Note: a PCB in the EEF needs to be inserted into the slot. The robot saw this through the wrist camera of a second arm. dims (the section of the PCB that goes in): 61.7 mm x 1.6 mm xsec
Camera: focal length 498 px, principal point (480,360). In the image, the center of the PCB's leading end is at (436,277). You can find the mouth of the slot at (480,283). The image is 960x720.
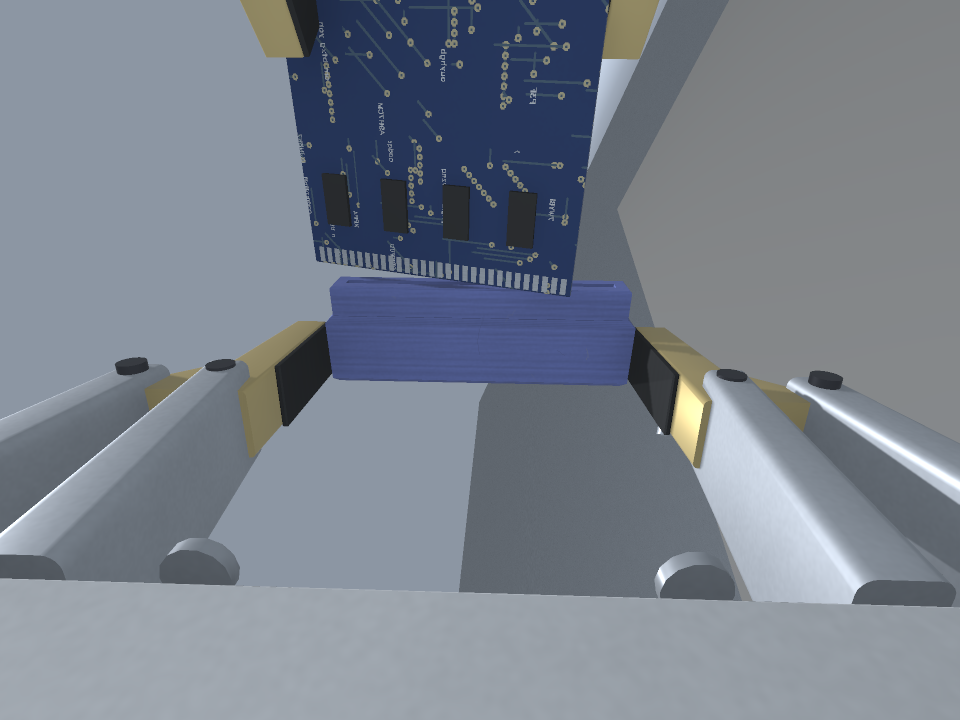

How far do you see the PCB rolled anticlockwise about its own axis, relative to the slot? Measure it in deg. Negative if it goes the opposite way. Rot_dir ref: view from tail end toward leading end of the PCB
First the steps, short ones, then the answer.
Across its leading end, its midline runs from (322,261) to (565,295)
Matched to the slot, that would run from (307,272) to (565,282)
So it's rolled about 15° clockwise
=> -15
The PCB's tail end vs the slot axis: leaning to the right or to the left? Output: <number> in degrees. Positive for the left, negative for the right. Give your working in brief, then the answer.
Leading end at (436,277)
30 mm back along its center line: (433,135)
If it were straight, that would be at (431,134)
The difference has a component of 2.5 px to the right
At about 4.98 px/mm, that's 2.5 / 4.98 = 0.5 mm
Its tail end leans asin(0.5 / 30) = 1° that way, so its leading end points to the left
=> -1
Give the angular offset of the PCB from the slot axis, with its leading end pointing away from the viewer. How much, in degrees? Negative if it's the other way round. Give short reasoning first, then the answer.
If it were straight, the PCB would be seen about 73° from end-on
It's seen about 68° from end-on
Its tail end leans 73 - 68 = 5° toward the viewer, so its leading end points away from the viewer
=> 5
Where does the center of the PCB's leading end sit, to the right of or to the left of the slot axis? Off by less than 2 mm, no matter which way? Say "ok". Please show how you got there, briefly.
Leading end at (436,277), slot at (480,283)
Gap along the axis ≈ 1.6 mm
Pushed straight in, it lands at (436,283)
Its miss has a component of 43.5 px to the left
Scale that way ≈ 4.31 px/mm
Offset = 43.5 / 4.31 = 10.1 mm
=> Left
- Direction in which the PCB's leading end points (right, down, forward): [-0.03, 0.85, 0.52]
